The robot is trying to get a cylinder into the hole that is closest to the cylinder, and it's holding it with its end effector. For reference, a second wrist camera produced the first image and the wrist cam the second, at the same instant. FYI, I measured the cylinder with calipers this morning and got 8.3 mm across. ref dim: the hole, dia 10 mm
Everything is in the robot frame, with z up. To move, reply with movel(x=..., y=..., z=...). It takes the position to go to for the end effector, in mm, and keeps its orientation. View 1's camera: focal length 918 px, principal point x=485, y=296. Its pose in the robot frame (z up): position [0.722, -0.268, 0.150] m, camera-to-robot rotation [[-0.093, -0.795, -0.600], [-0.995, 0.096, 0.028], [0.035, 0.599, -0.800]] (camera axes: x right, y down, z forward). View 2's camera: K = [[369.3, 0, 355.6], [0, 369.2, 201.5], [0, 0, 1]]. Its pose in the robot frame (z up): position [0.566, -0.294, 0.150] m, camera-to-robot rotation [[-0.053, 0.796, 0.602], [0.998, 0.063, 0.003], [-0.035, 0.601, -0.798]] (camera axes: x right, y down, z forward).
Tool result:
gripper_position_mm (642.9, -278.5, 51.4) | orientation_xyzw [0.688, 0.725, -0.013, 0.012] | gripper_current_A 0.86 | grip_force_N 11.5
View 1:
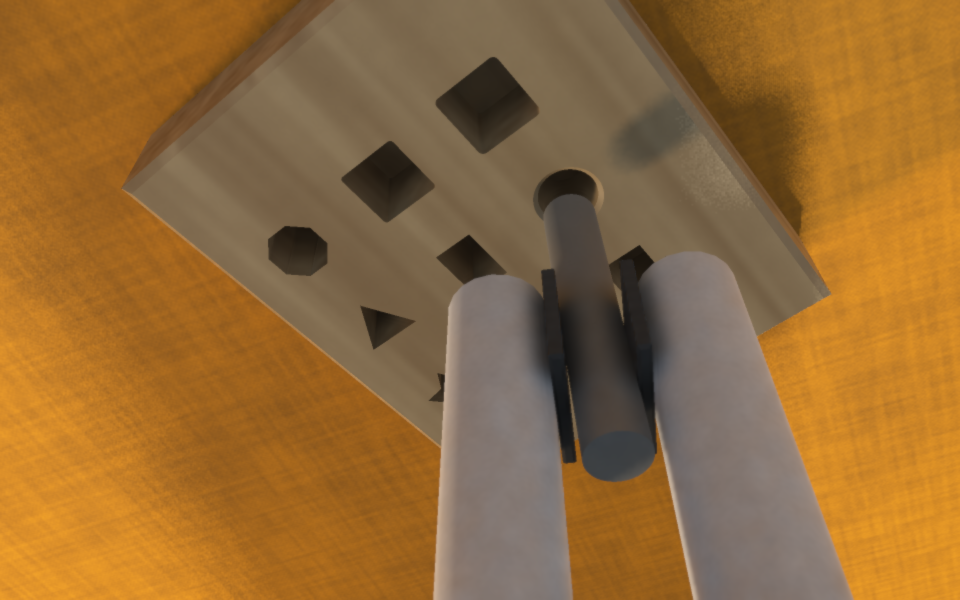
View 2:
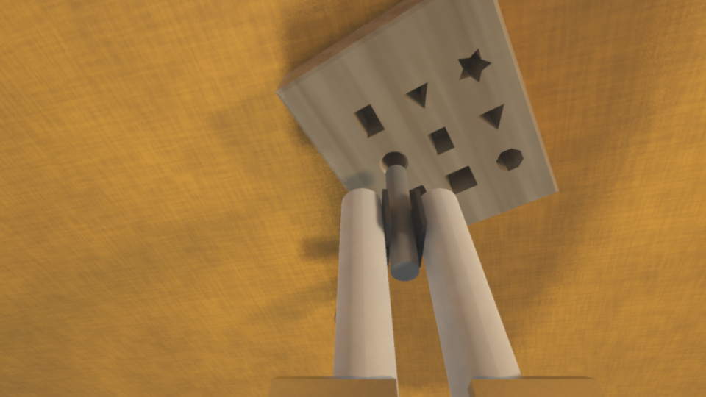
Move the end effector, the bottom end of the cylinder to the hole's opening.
movel(x=642.3, y=-279.1, z=44.8)
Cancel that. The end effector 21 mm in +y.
movel(x=642.9, y=-257.5, z=51.4)
